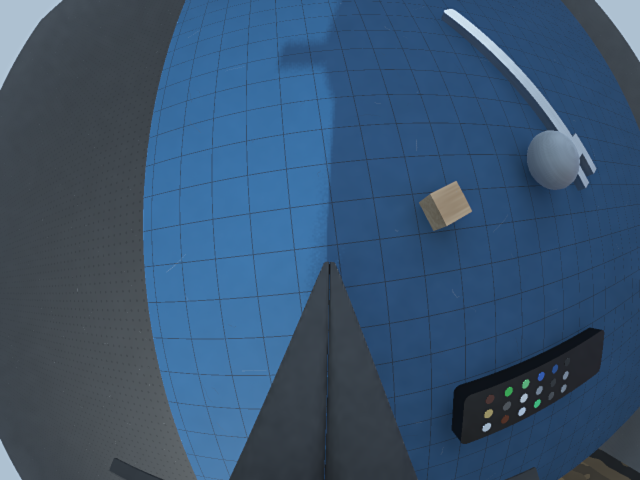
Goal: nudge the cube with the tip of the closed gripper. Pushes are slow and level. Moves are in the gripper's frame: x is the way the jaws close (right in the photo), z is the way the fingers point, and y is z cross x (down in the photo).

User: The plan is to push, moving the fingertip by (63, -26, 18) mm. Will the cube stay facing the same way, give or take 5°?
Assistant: Yes

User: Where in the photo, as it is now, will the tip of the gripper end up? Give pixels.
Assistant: (432, 213)

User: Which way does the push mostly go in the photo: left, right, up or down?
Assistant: right

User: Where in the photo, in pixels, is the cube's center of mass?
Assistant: (444, 206)

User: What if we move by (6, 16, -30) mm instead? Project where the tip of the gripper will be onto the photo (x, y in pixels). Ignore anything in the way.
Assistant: (340, 324)

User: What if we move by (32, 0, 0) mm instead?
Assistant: (384, 266)
